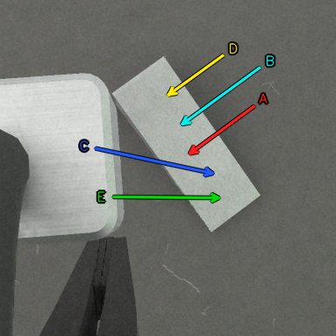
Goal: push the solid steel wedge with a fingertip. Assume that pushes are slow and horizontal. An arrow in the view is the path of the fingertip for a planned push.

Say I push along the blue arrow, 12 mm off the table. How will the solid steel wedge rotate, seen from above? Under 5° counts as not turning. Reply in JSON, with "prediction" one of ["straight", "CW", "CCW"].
{"prediction": "CCW"}
